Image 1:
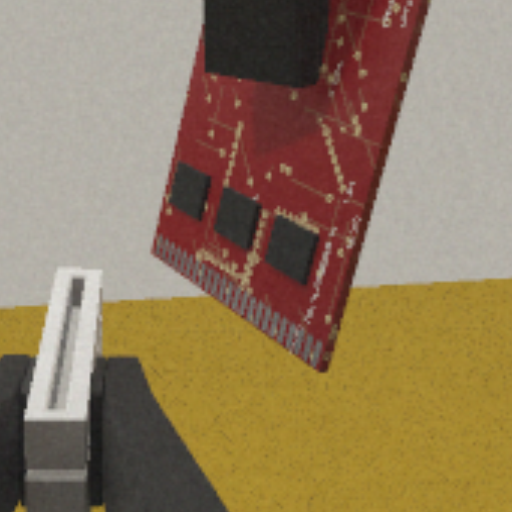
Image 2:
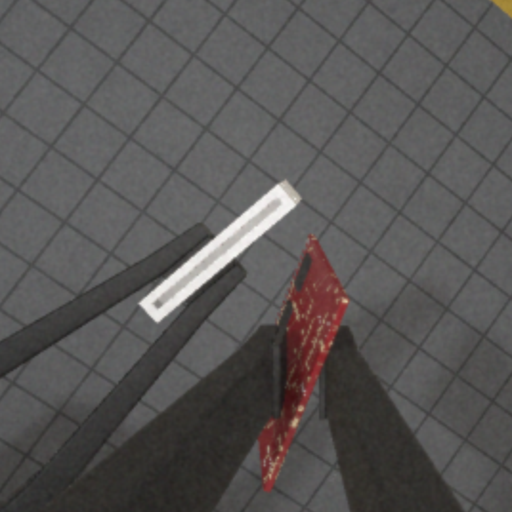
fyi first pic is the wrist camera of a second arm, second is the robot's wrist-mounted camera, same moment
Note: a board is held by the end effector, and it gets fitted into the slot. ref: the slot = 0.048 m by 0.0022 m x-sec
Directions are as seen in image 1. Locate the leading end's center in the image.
(229, 306)

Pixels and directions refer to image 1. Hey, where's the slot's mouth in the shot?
(69, 332)

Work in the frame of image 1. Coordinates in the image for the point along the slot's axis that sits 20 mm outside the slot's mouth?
(67, 201)

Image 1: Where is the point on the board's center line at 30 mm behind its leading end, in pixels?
(277, 113)

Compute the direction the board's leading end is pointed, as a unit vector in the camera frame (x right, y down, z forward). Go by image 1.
[-0.23, 0.94, 0.24]

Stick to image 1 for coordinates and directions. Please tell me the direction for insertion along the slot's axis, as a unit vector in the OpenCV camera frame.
[-0.03, 0.94, 0.33]

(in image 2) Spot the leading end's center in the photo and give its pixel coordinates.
(282, 308)

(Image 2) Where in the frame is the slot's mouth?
(216, 254)

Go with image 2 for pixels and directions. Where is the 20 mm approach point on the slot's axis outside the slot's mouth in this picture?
(201, 267)

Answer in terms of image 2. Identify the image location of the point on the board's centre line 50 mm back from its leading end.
(302, 386)

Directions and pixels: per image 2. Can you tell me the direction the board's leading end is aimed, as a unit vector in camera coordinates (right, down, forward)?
[-0.22, -0.31, 0.93]

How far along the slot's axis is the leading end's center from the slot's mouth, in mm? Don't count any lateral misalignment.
2.5 mm

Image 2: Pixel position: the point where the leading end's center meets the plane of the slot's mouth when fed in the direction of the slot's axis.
(283, 306)

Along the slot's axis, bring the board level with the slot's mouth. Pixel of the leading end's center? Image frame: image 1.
(228, 322)

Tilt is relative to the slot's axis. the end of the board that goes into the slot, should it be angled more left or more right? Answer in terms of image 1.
right

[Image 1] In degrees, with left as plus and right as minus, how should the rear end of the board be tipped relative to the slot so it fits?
+11°

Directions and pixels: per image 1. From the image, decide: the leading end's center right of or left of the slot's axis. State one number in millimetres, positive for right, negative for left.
23.8

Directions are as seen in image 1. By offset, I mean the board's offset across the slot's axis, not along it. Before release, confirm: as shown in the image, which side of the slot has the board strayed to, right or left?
Right

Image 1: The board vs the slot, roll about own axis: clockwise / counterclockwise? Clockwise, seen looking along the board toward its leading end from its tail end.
Counterclockwise

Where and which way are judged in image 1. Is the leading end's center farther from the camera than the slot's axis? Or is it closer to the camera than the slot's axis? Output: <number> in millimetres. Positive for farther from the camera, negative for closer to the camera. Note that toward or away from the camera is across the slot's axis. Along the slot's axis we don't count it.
4.6

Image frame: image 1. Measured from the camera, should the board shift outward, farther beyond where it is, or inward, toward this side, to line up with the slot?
Inward

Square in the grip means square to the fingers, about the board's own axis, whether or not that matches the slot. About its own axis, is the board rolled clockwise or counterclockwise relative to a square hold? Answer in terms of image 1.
Clockwise

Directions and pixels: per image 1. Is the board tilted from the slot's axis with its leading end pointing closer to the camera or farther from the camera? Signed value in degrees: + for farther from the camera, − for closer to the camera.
-4

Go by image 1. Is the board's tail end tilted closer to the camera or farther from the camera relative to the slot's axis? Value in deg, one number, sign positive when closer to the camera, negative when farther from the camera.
-4

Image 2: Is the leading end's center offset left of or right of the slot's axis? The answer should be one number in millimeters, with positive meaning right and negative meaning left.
18.6

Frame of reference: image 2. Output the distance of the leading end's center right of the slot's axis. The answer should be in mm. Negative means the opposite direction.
18.6

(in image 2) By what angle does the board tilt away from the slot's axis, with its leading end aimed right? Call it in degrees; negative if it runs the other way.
-10
